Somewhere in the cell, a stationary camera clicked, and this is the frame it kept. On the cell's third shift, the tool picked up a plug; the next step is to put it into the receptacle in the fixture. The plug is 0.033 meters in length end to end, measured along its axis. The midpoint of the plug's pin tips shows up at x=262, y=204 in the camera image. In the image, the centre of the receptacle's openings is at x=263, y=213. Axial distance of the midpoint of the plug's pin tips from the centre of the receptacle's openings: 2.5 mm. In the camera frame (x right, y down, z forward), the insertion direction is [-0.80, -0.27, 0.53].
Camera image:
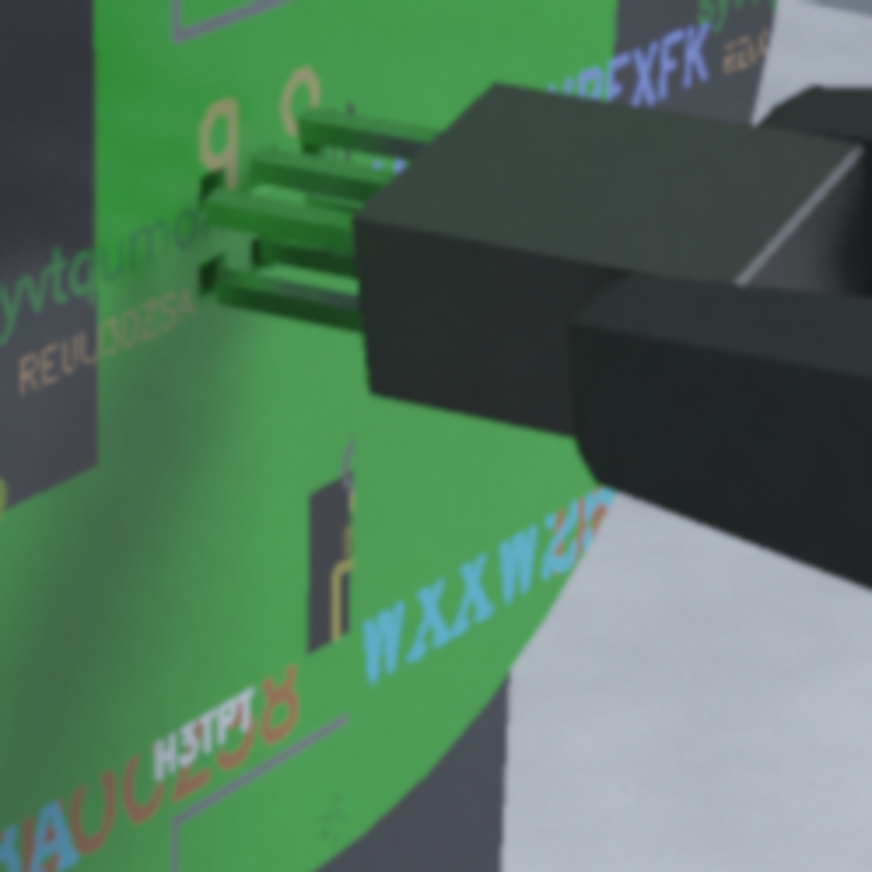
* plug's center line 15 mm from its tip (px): x=496, y=249
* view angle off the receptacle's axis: 57°
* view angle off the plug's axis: 61°
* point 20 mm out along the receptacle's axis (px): x=558, y=281
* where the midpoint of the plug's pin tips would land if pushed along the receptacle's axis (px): x=227, y=196

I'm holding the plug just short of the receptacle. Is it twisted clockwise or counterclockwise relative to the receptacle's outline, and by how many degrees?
Counterclockwise, 13 degrees.

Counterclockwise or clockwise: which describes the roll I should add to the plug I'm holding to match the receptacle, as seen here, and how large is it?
Clockwise, 13°.

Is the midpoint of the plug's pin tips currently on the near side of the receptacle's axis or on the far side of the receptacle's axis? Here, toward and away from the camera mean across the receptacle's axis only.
near side

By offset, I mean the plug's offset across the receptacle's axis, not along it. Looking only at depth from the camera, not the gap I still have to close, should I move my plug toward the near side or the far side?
Toward the far side.

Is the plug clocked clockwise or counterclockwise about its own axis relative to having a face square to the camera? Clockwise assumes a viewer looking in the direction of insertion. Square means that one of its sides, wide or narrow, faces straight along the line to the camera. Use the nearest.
counterclockwise

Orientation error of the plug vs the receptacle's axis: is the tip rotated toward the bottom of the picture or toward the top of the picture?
down

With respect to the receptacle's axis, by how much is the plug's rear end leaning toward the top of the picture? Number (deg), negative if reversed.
+2

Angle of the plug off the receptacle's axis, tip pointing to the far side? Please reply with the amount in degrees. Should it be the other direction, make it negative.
-4

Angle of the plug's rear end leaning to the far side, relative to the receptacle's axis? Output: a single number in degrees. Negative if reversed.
+4

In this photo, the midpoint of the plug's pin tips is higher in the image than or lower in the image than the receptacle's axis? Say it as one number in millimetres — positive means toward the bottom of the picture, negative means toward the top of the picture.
-1
